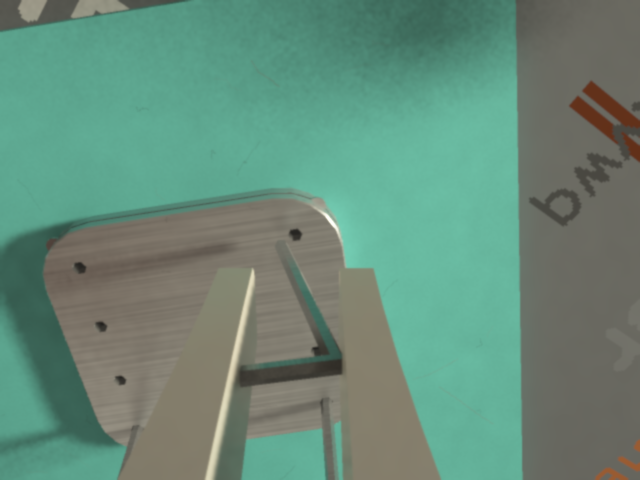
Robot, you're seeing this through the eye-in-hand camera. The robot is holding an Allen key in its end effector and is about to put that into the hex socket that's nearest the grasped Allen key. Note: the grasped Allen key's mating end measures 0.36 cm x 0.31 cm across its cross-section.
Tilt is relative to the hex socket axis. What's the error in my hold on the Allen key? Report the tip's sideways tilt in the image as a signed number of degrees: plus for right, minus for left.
-9.4°
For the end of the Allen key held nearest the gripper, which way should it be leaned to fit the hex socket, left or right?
left
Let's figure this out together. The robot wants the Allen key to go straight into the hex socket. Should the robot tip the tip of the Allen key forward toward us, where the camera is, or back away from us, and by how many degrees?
Forward toward us, 7.5 degrees.
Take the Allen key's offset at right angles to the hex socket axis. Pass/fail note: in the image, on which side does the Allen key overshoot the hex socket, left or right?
Left
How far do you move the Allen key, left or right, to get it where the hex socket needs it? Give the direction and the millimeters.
4 mm right
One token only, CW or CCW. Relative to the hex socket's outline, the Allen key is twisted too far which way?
CW
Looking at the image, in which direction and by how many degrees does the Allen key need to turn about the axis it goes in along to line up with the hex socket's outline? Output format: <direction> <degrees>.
counterclockwise 8.5
